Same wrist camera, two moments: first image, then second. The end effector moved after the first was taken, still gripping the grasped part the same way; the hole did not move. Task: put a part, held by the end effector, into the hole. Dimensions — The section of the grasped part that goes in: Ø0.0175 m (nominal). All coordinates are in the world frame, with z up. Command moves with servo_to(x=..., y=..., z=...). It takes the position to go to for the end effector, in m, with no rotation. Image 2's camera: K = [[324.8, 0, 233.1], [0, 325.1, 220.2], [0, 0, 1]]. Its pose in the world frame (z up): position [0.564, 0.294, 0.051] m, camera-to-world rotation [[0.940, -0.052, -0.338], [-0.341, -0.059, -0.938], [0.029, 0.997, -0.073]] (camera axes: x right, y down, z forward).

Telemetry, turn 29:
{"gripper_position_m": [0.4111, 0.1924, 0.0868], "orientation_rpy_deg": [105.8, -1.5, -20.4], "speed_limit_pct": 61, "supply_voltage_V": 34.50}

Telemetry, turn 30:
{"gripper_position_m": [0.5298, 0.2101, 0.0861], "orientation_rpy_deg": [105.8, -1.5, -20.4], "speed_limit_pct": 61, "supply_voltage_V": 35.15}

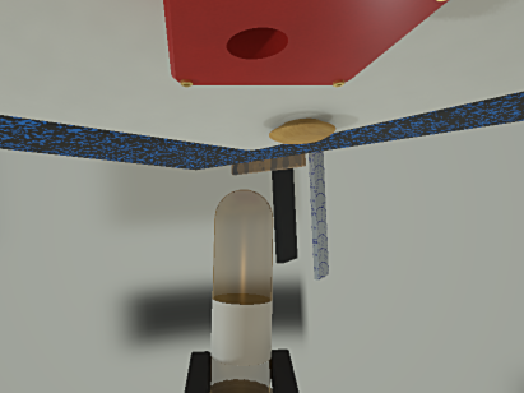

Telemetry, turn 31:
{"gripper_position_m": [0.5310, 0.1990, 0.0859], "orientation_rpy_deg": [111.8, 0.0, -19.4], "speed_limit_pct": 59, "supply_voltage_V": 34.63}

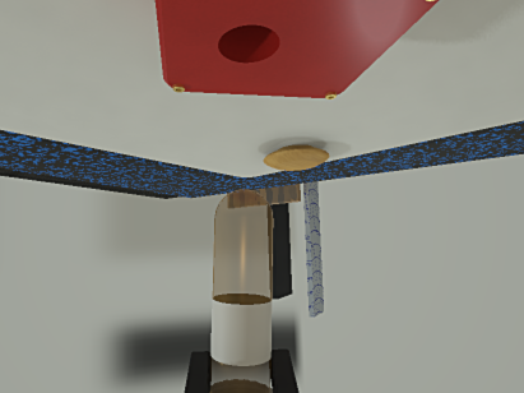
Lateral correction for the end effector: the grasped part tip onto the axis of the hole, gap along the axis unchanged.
servo_to(x=0.5346, y=0.2013, z=0.0859)
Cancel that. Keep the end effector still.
servo_to(x=0.5310, y=0.1990, z=0.0859)
